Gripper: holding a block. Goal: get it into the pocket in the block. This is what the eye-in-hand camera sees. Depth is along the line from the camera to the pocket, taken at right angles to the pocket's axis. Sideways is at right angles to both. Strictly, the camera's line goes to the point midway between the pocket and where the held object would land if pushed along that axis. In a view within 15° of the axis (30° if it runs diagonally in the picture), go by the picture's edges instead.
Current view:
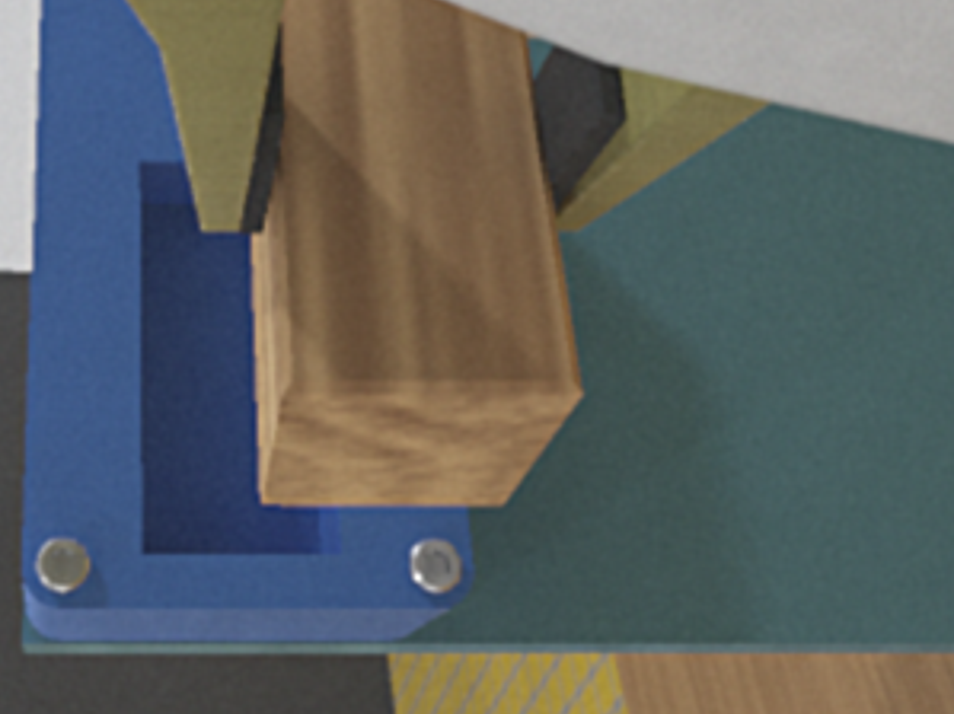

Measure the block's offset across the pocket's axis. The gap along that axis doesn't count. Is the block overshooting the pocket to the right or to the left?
right
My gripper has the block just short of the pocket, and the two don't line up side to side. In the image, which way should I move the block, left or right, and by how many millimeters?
Left, 11 mm
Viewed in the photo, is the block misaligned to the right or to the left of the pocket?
Right
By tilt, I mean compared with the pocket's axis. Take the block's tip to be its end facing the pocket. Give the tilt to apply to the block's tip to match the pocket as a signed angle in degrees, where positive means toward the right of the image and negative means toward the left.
-5°
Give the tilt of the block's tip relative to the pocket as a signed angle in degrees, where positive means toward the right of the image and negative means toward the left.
+5°
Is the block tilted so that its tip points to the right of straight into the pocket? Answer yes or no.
yes
